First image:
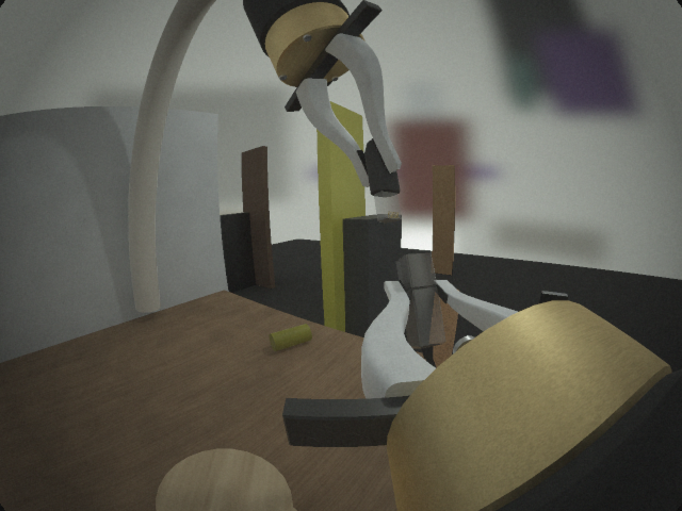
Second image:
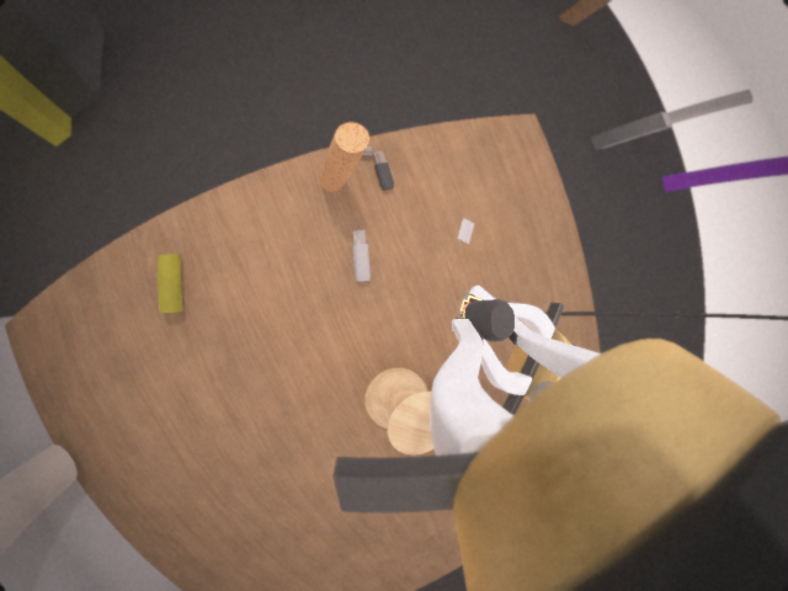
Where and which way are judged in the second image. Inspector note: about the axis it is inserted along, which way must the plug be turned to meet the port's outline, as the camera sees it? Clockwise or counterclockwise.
clockwise

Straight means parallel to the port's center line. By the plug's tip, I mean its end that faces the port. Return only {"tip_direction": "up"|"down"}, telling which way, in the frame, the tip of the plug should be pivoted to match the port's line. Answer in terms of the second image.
{"tip_direction": "down"}

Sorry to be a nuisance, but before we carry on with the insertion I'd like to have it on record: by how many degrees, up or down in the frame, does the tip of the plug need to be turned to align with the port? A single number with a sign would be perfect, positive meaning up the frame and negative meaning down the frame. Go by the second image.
-6°

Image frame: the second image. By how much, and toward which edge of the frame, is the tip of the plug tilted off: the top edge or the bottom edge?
6° toward the top edge

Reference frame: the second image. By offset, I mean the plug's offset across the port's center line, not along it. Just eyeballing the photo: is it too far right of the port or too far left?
It's too far left.

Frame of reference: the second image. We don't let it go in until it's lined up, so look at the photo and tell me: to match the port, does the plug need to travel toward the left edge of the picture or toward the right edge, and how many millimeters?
Toward the right edge, 4.9 mm

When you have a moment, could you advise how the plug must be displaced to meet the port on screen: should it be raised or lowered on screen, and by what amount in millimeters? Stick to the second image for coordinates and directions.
Raised, 6.7 mm

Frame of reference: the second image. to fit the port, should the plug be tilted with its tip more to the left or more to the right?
right

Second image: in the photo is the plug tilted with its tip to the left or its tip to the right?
left

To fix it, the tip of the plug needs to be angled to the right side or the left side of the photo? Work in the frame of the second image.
It needs to be angled to the right side.
